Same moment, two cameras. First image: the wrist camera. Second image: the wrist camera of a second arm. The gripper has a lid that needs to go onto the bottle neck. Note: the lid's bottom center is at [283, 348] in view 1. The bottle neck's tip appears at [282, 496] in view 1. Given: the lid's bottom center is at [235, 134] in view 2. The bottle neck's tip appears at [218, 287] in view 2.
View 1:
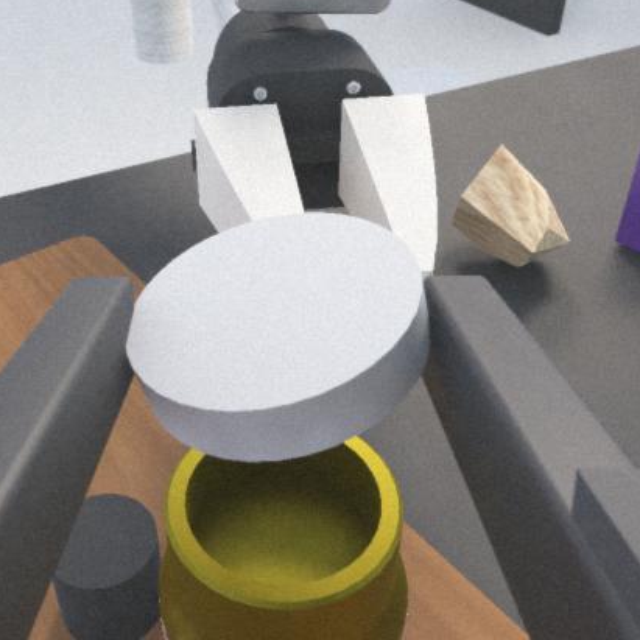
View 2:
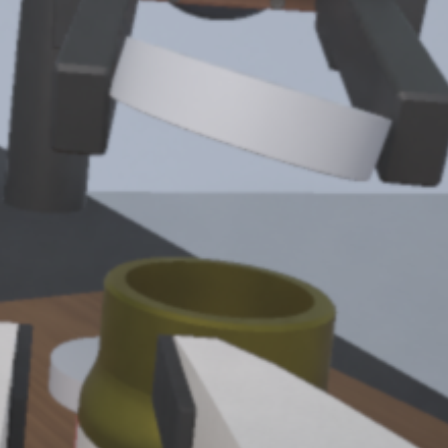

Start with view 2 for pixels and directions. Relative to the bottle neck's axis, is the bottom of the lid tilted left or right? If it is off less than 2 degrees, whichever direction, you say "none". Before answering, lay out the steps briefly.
Bottom at [235, 134]
10 mm back along its center line: [251, 89]
If it were straight, that would be at [240, 87]
The difference has a component of 11.1 px right
At about 4.92 px/mm, that's 11.1 / 4.92 = 2.3 mm
Its back end leans asin(2.3 / 10) = 13° that way, so its bottom points left
Final answer: Left
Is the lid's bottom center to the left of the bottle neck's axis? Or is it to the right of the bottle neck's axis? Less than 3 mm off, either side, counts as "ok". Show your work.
Bottom at [235, 134], bottle neck at [218, 287]
Gap along the axis ≈ 35.1 mm
Pushed straight on, it lands at [218, 296]
Its miss has a component of 1.6 px right
Scale that way ≈ 4.68 px/mm
Offset = 1.6 / 4.68 = 0.3 mm
Final answer: ok
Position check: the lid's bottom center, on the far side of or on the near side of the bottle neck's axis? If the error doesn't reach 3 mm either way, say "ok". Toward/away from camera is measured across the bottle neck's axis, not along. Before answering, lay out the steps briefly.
View 2: bottom at [235, 134], bottle neck at [218, 287]
View 1: bottom at [283, 348], bottle neck at [282, 496]
Let g be the gap along the axis, d the offset away from view 2's camera, and s the offset to the right in view 2
s ≈ 0.3 mm
In view 2 it looks 31.8 mm out along the axis: 0.96 g + 0.27 d = 31.8
In view 1 it looks 27.8 mm out along the axis: 0.63 g - 0.78 d + 0.05 s = 27.8
Solving: g = 35.2 mm, d = -7.2 mm
Final answer: Near side
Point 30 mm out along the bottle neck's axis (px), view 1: [282, 394]
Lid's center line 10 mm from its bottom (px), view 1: [271, 309]
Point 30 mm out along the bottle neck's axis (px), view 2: [231, 154]
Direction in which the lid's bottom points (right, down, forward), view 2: [-0.30, 0.94, 0.14]
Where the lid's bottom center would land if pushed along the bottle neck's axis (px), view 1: [283, 469]
